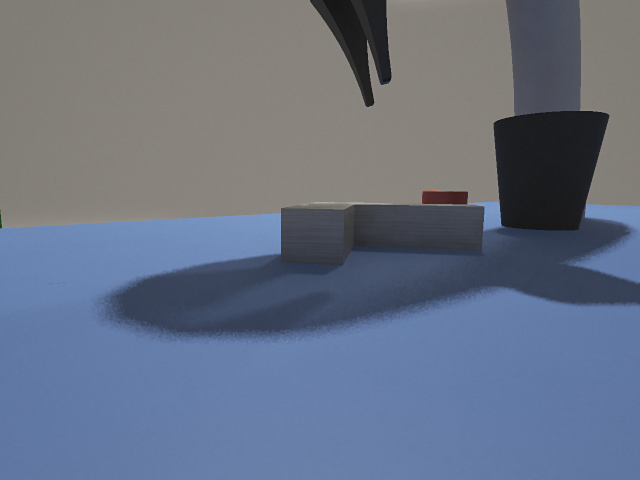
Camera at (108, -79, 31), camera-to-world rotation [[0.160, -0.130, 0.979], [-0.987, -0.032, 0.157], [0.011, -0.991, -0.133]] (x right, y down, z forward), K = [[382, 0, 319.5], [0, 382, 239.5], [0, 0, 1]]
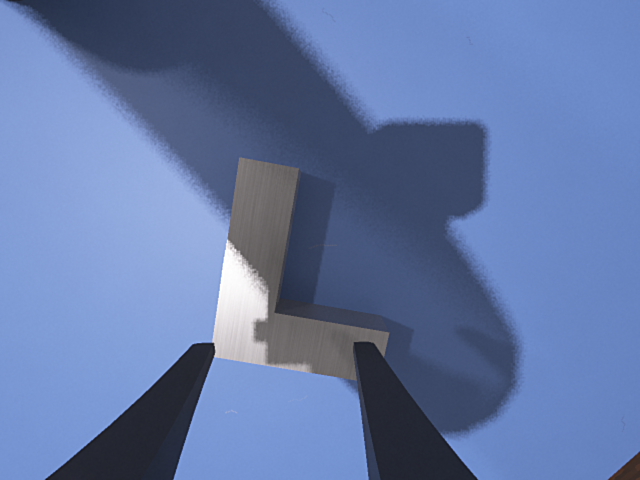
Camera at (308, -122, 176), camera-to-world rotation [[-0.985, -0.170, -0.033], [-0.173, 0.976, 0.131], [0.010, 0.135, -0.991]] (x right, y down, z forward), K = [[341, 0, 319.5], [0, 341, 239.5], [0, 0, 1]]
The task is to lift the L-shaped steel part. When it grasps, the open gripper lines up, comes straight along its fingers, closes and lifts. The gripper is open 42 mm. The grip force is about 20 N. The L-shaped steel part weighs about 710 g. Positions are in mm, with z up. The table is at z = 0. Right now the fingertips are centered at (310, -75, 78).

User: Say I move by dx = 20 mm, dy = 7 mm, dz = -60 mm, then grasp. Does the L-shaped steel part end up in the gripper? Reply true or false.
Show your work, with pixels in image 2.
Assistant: Open fingertips: (208, 297) and (295, 297)
Their height above the table: 18 mm
Way in: clear.
The fingers overlap it by 6 mm from their tips.
Width at the pads: 28 mm
Once gripped, the pads press on it about 10° from head-on.
Weight: about 710 g
Center of mass: (283, 290)
The pads can hold that.
Answer: true

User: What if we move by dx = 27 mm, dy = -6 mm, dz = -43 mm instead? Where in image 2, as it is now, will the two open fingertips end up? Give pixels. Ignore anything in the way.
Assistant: (183, 279) and (283, 279)

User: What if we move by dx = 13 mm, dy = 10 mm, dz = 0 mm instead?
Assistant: (167, 372) and (305, 371)

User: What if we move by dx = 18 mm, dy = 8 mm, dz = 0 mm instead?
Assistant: (153, 361) and (291, 360)

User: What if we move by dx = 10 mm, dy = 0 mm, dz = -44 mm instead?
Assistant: (221, 297) and (319, 297)

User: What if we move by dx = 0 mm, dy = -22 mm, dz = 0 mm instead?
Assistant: (224, 278) and (366, 277)

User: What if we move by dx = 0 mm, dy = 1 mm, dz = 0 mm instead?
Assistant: (214, 349) and (352, 349)

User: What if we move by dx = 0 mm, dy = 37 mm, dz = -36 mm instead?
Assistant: (228, 390) and (328, 389)

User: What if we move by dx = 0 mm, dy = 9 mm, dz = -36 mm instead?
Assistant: (237, 329) and (339, 329)
